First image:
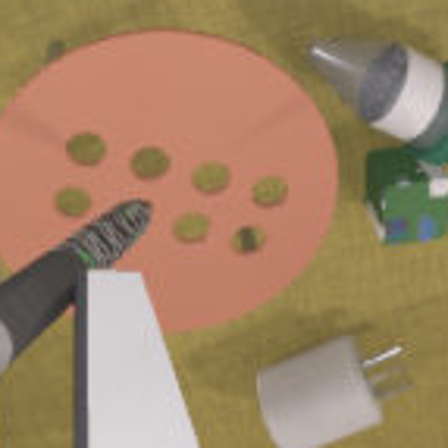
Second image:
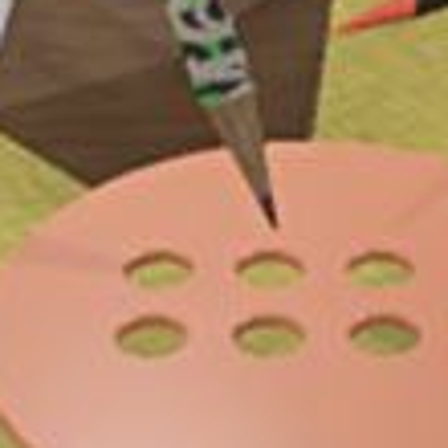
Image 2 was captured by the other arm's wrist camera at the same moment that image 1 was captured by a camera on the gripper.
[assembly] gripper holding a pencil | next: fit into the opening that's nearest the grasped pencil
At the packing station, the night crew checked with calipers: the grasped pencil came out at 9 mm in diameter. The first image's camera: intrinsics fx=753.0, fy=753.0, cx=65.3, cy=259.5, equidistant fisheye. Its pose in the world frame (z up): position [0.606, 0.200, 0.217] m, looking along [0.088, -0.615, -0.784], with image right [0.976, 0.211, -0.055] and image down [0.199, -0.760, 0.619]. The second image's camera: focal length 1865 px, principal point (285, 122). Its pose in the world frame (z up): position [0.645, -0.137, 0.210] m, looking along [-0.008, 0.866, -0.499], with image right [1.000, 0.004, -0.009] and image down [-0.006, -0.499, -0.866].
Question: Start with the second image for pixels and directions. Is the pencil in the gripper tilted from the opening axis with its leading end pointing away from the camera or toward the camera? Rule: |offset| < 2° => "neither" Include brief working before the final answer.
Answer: If it were straight, the pencil would be seen about 57° from end-on
It's seen about 79° from end-on
Its back end leans 79 - 57 = 22° away from the camera, so its leading end points toward the camera
Final answer: toward
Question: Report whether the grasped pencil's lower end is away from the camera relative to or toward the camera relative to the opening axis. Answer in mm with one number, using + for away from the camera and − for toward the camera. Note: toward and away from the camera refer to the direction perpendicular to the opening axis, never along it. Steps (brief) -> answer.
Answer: The second image: leading end at (275, 228), opening at (269, 267)
The first image: leading end at (150, 203), opening at (150, 165)
Let g be the gap along the axis, d the offset away from the second image's camera, and s the offset to the right in the second image
s ≈ 1.0 mm
In the second image it looks 5.8 mm out along the axis: 0.82 g + 0.57 d = 5.8
In the first image it looks 9.7 mm out along the axis: 0.52 g - 0.81 d + 0.27 s = 9.7
Solving: g = 10.5 mm, d = -4.9 mm
Final answer: -4.9
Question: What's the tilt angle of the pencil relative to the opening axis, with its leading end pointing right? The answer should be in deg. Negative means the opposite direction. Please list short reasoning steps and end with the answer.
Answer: Leading end at (275, 228)
30 mm back along its center line: (208, 41)
If it were straight, that would be at (273, 52)
The difference has a component of 65.4 px left
At about 6.88 px/mm, that's 65.4 / 6.88 = 9.5 mm
Its back end leans asin(9.5 / 30) = 18° that way, so its leading end points right
Final answer: 18
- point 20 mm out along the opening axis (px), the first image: (153, 207)
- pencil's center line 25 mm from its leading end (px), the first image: (130, 219)
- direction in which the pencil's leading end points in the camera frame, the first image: [0.29, -0.22, 0.93]
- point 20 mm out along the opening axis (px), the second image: (267, 157)
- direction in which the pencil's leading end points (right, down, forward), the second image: [0.33, 0.93, 0.14]
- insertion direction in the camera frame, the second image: [0.01, 0.87, 0.50]
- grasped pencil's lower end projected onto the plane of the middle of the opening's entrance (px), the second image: (276, 286)
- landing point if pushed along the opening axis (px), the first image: (149, 181)
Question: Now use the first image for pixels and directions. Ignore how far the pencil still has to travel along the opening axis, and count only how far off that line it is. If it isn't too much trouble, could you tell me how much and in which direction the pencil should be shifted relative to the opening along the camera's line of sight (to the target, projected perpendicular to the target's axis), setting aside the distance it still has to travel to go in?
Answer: 5.0 mm toward the camera
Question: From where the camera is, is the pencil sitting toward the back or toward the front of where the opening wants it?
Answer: back
